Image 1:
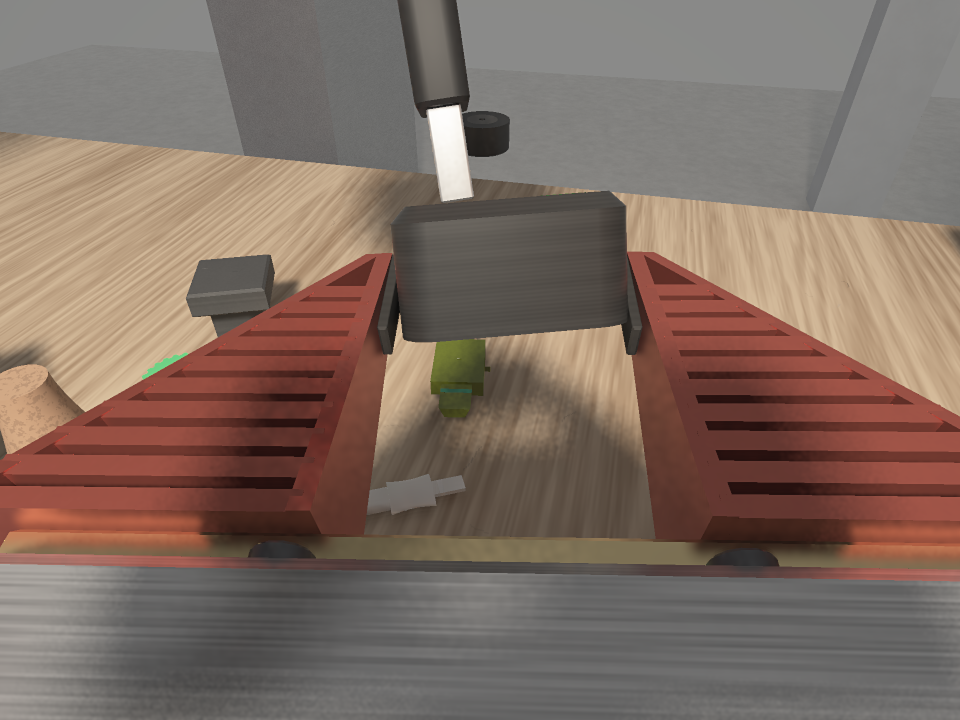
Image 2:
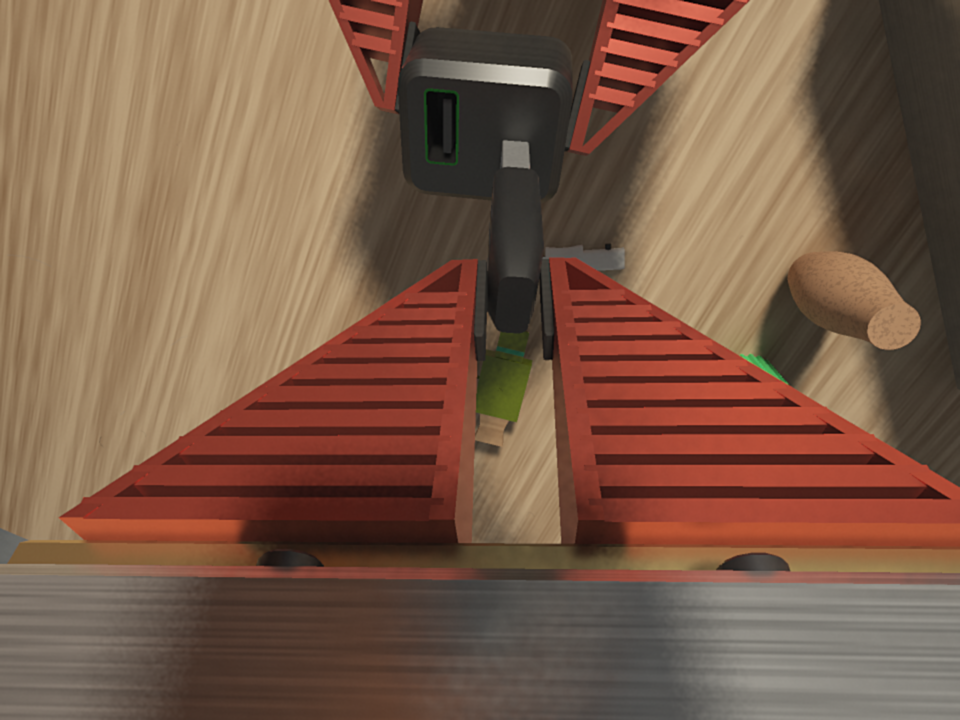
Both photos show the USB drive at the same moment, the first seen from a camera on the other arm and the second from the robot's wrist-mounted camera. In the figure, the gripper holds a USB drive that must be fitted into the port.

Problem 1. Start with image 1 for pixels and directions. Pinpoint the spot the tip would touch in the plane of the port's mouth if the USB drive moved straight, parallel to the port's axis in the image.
(457, 203)

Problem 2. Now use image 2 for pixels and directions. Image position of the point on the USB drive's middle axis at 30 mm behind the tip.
(513, 274)

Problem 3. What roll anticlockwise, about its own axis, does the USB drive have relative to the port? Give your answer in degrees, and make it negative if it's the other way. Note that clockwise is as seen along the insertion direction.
-1.0

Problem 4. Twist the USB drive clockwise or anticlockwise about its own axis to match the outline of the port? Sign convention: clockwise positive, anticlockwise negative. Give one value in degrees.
-1.0

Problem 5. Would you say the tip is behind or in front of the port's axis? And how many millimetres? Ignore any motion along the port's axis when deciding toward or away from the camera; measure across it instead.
behind, 4.6 mm

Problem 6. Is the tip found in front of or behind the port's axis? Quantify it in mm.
behind, 4.6 mm

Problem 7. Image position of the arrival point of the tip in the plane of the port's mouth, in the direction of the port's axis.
(512, 171)

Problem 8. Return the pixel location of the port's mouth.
(441, 128)

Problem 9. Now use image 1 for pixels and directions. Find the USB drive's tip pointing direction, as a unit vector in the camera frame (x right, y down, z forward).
[0.15, 0.95, 0.29]

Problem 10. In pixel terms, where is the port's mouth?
(554, 195)

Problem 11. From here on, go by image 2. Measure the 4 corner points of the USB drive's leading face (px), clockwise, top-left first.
(502, 139), (528, 141), (521, 203), (497, 202)

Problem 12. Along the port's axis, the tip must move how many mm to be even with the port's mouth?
0.6 mm

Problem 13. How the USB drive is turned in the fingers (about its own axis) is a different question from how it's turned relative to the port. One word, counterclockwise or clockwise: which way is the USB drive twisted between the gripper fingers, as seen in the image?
clockwise

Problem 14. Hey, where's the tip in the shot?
(512, 173)

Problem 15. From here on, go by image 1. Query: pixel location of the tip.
(457, 199)

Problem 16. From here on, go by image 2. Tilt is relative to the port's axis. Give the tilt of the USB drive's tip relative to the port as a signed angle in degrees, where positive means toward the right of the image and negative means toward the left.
-3.7°

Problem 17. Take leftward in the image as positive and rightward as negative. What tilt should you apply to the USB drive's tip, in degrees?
-3.7°

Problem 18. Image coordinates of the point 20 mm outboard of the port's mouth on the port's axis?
(421, 191)

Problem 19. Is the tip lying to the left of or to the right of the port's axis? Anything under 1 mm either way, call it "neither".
right

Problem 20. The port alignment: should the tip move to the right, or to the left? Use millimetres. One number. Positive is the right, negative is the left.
-13.7

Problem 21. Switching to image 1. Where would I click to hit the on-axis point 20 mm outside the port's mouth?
(547, 30)

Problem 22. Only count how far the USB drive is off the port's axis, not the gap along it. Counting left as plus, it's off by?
13.4 mm
